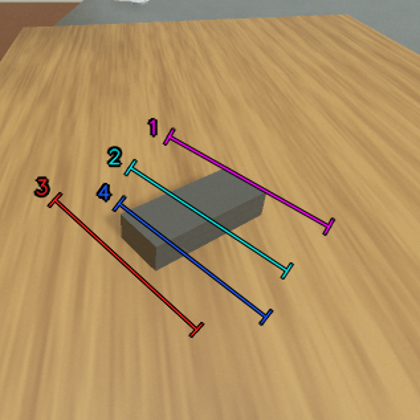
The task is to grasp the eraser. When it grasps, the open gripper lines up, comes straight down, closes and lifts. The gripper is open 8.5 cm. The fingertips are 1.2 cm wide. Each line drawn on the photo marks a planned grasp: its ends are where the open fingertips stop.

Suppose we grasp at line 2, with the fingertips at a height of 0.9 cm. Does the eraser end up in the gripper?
Yes.
